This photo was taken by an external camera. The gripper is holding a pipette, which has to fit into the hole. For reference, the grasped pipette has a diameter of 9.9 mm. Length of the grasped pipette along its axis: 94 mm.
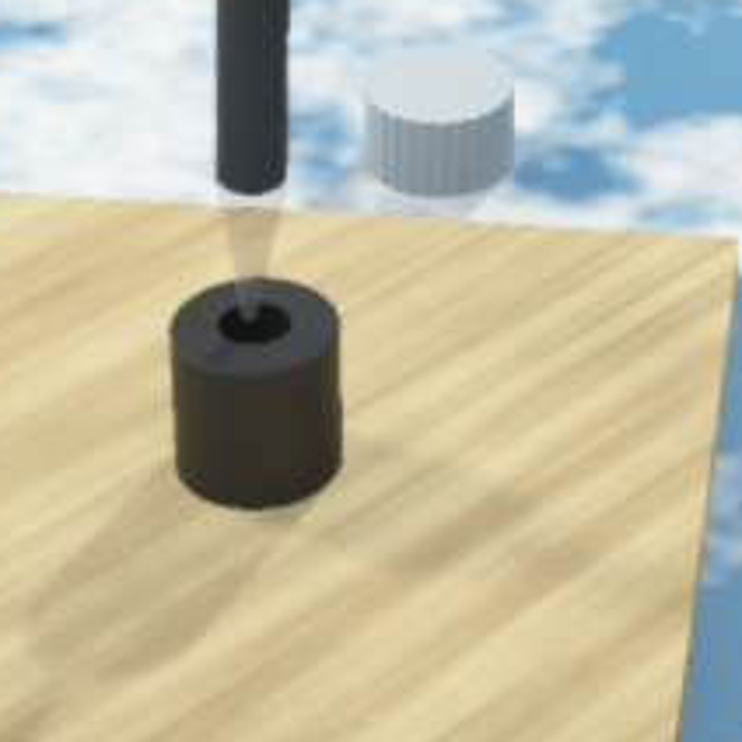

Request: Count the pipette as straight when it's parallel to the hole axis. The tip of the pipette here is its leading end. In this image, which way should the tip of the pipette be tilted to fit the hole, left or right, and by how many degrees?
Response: Right, 2.3 degrees

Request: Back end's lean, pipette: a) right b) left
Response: a

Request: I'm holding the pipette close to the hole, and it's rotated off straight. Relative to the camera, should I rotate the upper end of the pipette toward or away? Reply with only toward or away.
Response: toward

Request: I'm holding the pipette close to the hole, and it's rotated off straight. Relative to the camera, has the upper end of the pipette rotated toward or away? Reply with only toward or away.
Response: away

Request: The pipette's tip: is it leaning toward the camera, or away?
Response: toward
